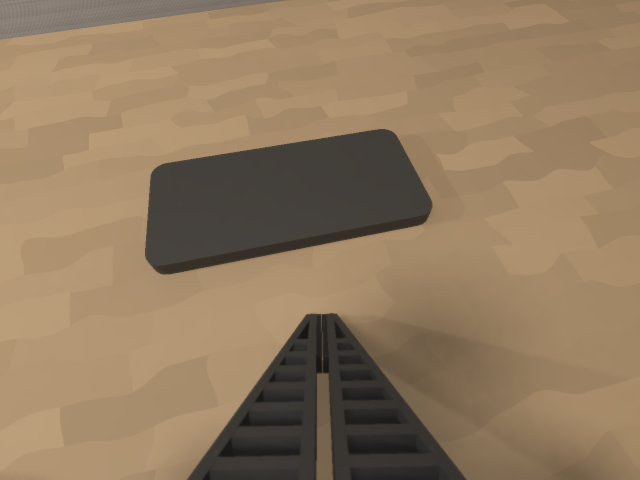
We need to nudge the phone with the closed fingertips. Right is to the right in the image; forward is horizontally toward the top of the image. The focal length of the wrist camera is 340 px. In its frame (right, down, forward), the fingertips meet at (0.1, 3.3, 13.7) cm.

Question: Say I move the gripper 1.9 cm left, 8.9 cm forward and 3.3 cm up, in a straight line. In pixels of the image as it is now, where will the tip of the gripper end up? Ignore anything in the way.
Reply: (280, 113)

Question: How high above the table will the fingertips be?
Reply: 3.7 cm

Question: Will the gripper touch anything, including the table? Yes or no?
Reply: No

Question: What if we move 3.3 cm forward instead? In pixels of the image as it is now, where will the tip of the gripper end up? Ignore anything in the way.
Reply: (321, 252)
